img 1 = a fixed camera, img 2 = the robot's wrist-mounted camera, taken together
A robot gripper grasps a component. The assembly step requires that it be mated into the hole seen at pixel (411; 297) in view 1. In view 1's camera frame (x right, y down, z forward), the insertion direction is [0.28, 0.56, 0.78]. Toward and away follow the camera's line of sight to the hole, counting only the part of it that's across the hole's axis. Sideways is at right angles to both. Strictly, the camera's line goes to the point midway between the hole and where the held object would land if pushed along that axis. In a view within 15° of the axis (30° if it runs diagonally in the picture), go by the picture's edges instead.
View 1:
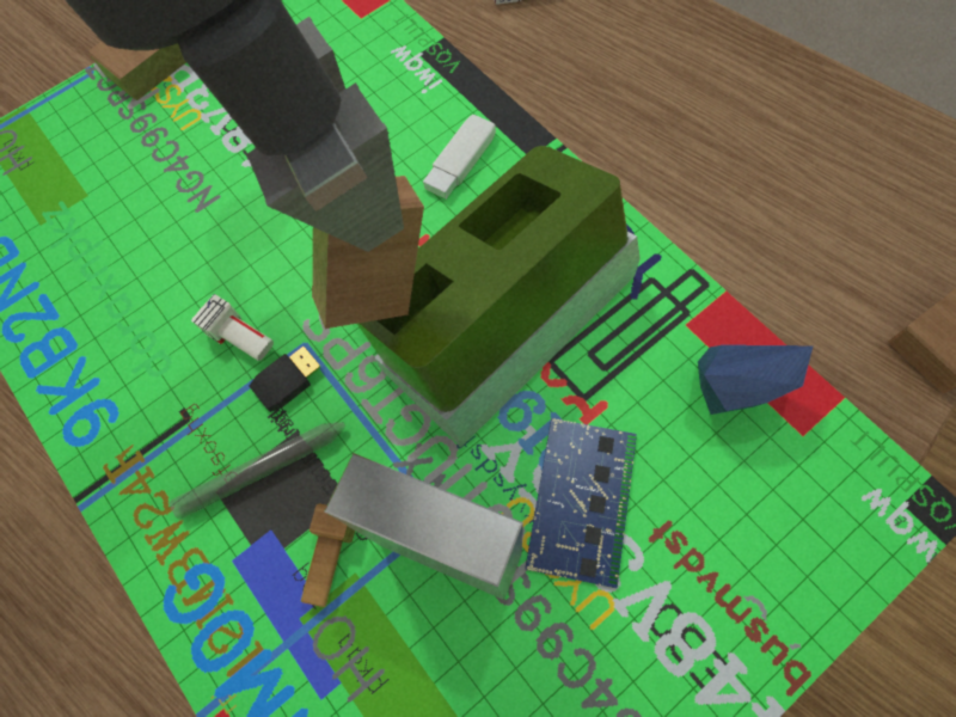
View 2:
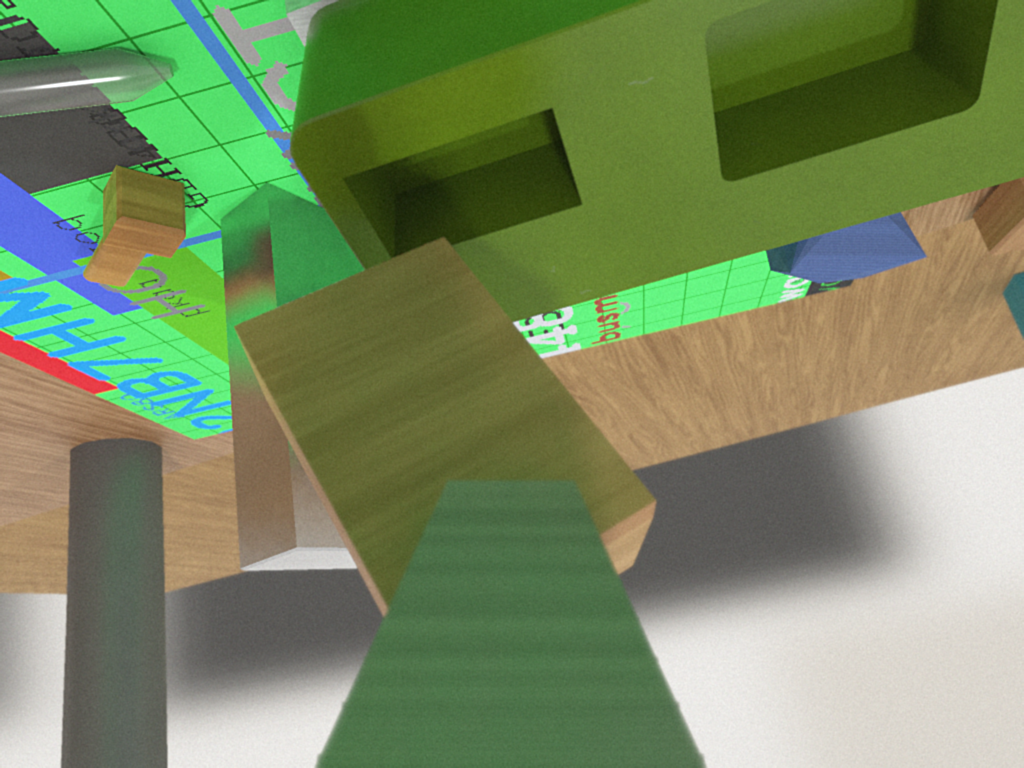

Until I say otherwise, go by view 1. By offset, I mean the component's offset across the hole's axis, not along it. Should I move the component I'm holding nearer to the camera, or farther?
I should move it farther.

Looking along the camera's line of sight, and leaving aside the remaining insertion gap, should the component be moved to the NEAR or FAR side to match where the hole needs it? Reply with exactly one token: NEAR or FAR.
FAR

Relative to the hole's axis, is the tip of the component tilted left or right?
left

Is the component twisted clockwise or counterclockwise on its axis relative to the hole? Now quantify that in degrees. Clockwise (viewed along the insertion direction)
clockwise, 17.7 deg
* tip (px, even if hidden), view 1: (360, 308)
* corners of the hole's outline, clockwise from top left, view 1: (368, 314), (426, 262), (454, 281), (394, 335)
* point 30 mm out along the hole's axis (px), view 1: (383, 250)
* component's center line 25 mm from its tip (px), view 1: (364, 259)
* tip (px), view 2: (349, 314)
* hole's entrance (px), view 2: (466, 192)
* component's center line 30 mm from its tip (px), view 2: (444, 457)
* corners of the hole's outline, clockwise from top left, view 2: (342, 178), (552, 107), (582, 204), (394, 263)
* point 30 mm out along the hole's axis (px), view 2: (477, 326)
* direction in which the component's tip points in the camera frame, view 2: [-0.54, -0.70, 0.47]
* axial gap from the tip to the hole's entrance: 17 mm
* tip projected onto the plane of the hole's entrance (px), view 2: (354, 240)
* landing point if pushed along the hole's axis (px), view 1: (377, 333)

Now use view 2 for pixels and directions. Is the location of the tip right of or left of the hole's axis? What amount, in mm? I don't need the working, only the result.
left, 19 mm

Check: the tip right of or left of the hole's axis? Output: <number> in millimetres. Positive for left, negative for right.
+19
